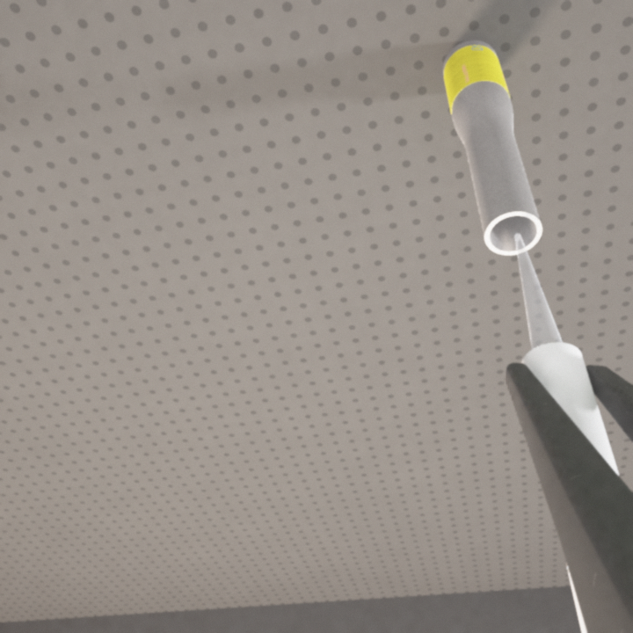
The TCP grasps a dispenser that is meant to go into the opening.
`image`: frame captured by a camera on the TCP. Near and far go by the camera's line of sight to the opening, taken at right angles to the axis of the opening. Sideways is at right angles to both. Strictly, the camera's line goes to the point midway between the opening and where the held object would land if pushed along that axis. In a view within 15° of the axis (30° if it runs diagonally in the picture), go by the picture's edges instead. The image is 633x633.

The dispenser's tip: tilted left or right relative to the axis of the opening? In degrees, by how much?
0 degrees
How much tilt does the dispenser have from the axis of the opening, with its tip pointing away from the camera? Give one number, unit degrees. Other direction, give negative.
0
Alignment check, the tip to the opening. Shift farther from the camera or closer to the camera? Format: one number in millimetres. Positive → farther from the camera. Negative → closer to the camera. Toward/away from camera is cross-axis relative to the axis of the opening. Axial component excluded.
+2.4
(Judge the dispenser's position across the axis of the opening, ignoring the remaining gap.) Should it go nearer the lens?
No
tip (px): (517, 235)
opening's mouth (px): (513, 234)
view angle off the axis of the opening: 42 degrees
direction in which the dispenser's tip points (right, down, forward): [0.02, -0.73, 0.69]
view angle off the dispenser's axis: 42 degrees
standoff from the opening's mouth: 3.7 mm
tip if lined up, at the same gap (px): (515, 242)
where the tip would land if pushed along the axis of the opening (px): (515, 226)
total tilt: 0 degrees
